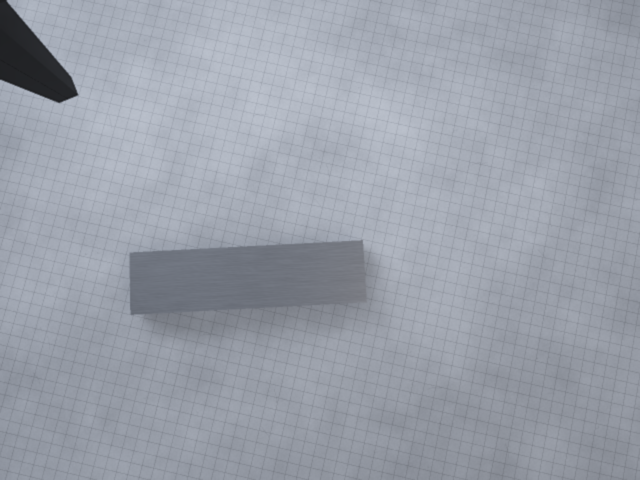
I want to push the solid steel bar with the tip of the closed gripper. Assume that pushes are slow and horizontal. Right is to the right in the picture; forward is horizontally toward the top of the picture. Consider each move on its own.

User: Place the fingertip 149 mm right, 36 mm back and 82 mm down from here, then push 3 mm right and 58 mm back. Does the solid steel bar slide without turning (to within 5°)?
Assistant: No

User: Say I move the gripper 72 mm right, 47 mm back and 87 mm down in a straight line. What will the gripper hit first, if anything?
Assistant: Nothing

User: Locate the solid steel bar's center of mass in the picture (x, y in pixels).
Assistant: [249, 277]

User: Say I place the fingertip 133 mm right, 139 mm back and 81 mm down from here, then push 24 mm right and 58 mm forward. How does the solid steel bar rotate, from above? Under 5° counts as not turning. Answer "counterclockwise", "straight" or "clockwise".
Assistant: counterclockwise

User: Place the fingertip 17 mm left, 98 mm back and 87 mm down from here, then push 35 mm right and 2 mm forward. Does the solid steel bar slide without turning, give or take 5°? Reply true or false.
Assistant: true

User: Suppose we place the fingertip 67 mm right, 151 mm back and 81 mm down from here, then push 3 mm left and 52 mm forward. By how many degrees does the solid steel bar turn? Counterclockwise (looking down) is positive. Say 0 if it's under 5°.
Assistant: -18

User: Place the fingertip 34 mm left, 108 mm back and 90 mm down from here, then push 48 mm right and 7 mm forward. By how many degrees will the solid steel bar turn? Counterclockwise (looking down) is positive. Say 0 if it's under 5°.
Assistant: 0

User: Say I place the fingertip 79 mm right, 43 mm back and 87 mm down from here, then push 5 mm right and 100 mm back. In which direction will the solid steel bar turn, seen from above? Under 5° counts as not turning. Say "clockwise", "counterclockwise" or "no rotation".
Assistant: counterclockwise

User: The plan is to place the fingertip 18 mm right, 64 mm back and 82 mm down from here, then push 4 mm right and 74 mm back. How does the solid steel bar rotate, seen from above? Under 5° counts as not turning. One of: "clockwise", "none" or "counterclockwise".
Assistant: counterclockwise

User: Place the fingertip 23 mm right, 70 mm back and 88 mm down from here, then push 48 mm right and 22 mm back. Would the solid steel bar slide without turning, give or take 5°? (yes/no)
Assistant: no

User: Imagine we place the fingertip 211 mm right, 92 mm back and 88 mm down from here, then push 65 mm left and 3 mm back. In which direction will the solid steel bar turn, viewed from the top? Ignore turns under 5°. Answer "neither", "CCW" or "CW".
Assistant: neither

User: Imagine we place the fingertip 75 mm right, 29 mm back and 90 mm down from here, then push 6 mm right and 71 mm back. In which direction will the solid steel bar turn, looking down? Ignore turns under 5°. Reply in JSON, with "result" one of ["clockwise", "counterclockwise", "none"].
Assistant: {"result": "counterclockwise"}
